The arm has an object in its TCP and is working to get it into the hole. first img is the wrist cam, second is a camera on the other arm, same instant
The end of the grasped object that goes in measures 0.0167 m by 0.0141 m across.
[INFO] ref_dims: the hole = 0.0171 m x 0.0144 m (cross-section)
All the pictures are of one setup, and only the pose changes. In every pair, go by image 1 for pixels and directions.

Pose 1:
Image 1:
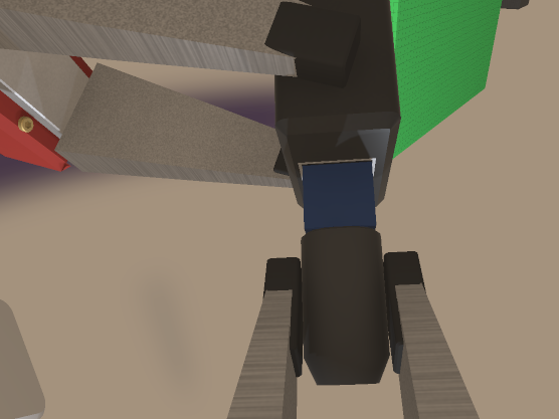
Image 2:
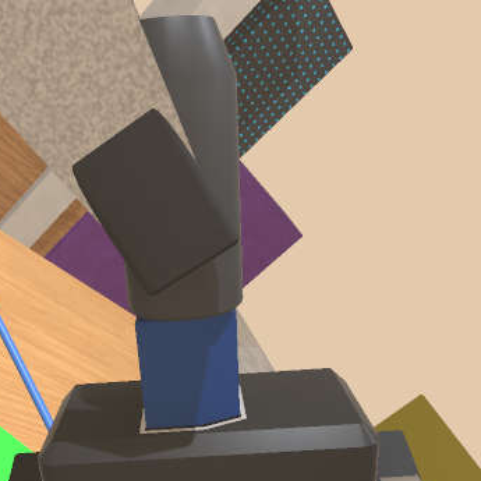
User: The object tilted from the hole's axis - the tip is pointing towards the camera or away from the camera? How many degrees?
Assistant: 0°
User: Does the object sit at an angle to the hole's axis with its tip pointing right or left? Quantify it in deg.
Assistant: 0°
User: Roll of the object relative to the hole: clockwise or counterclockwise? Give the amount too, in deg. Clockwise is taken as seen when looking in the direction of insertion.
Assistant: 0°
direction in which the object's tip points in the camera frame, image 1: [-0.03, -0.96, 0.26]
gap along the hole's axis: 0.2 mm

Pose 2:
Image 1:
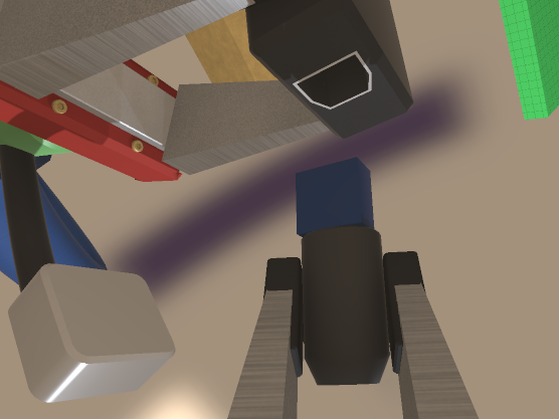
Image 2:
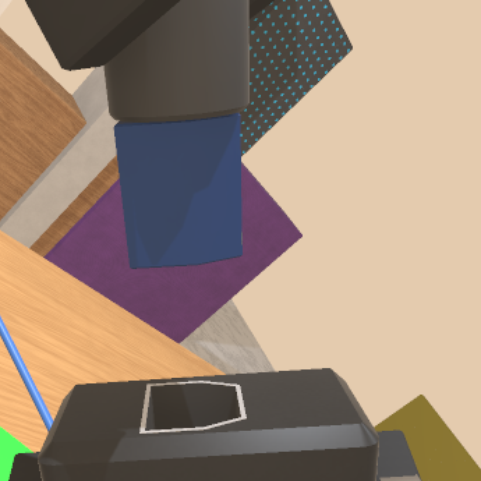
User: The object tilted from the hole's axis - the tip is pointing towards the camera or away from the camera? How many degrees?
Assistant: towards, 3°
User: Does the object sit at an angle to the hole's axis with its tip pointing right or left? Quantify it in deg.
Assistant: right, 6°
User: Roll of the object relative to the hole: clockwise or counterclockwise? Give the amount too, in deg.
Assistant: clockwise, 2°
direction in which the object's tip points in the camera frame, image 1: [-0.03, -0.96, 0.26]
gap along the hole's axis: 25.4 mm

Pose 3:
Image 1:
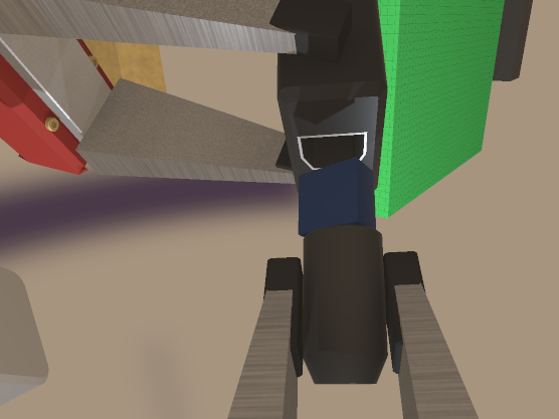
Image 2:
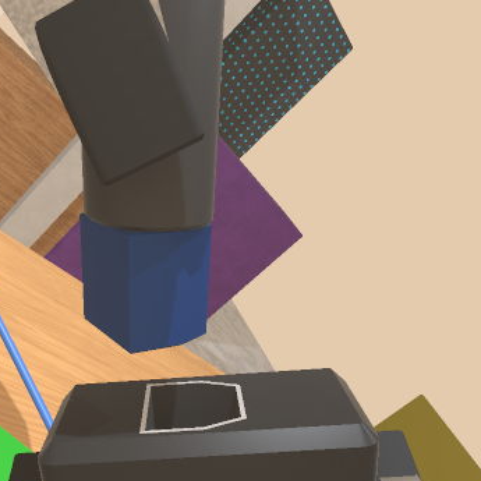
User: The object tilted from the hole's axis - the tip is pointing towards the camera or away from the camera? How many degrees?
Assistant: towards, 6°
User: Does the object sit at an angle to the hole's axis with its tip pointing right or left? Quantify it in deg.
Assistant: right, 2°
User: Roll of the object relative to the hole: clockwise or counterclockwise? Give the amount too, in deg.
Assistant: counterclockwise, 30°
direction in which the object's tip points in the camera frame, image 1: [0.00, -0.96, 0.29]
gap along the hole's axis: 12.3 mm
